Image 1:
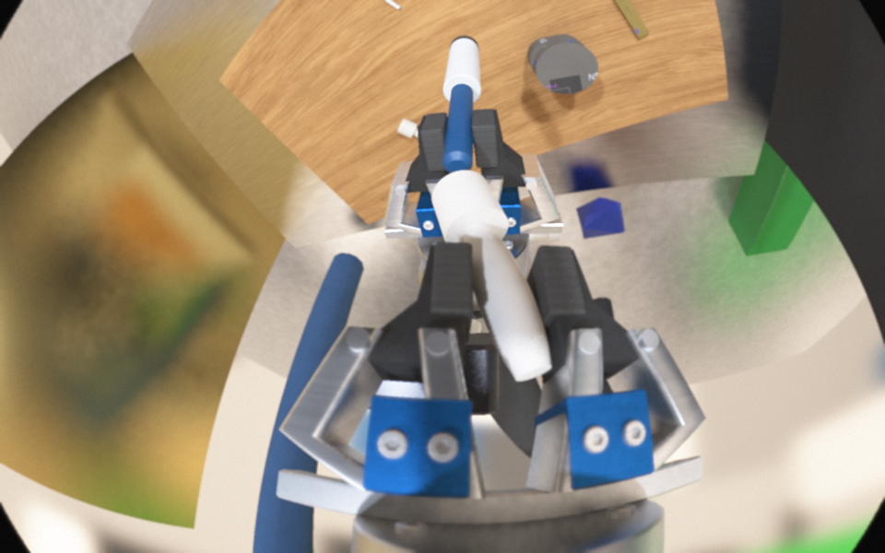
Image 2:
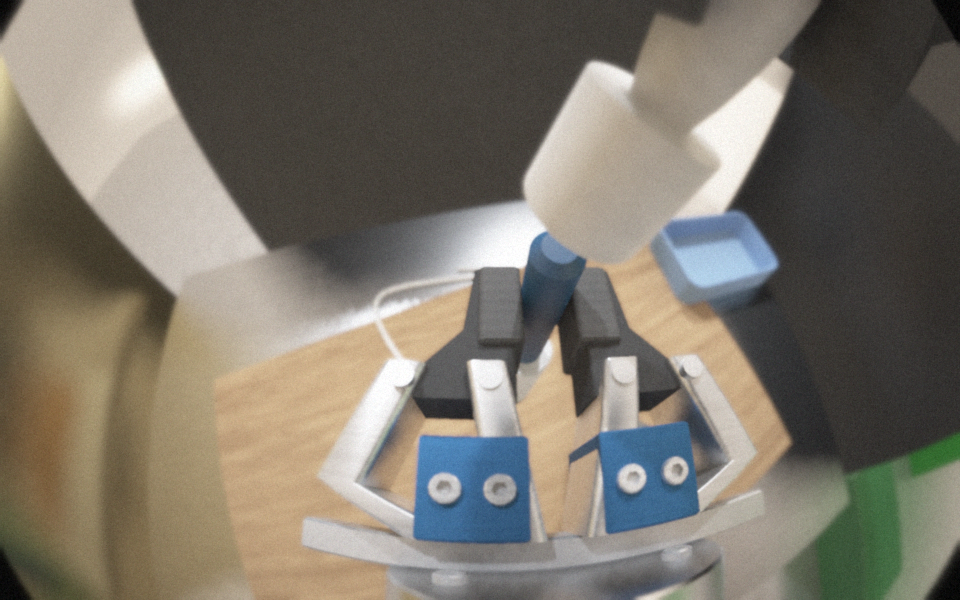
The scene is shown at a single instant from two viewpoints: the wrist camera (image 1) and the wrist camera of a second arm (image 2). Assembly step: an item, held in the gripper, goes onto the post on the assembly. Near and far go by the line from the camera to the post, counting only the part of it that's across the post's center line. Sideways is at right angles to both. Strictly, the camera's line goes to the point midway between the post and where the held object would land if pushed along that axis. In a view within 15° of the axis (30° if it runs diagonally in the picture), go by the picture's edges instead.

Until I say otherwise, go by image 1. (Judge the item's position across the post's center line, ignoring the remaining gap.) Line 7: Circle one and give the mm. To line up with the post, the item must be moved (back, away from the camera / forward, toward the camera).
Forward, toward the camera, 1 mm
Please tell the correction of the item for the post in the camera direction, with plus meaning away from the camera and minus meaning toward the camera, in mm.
-1 mm
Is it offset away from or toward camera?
Away
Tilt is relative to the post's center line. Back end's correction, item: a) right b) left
b
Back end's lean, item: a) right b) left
a
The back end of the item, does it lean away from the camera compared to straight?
No
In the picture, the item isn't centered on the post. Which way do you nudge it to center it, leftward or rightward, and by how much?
Leftward, 1 mm
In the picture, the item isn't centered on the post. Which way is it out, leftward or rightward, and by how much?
Rightward, 1 mm
